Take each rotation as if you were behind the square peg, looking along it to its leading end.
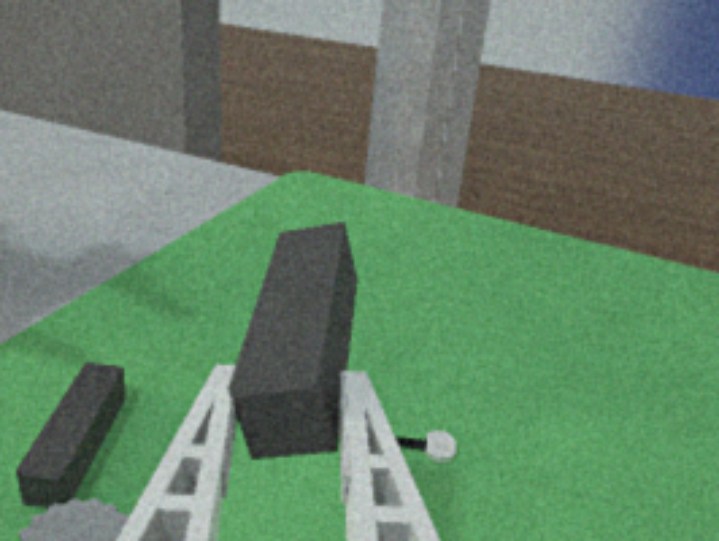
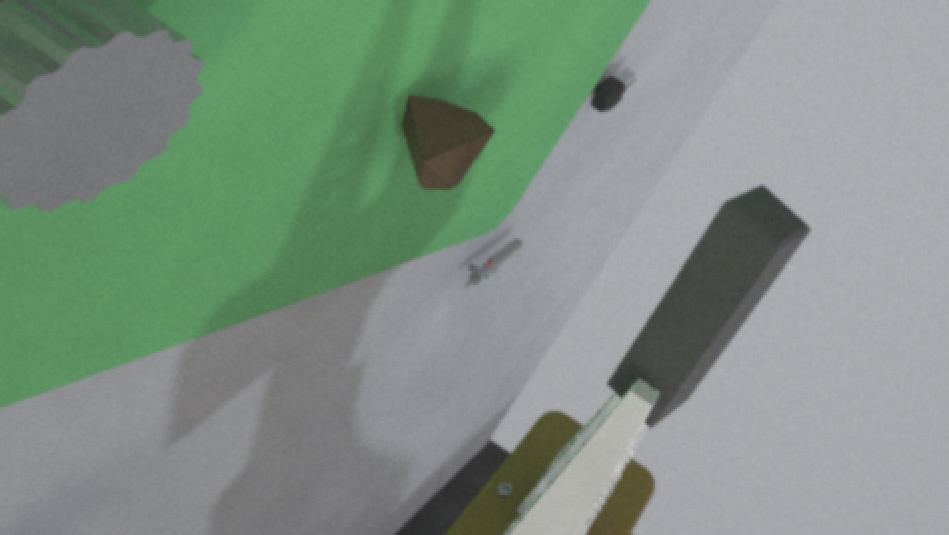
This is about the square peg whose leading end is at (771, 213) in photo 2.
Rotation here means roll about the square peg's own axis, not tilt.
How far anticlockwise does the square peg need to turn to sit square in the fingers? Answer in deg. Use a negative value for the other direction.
-16
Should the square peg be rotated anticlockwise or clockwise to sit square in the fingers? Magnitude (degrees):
16 degrees clockwise
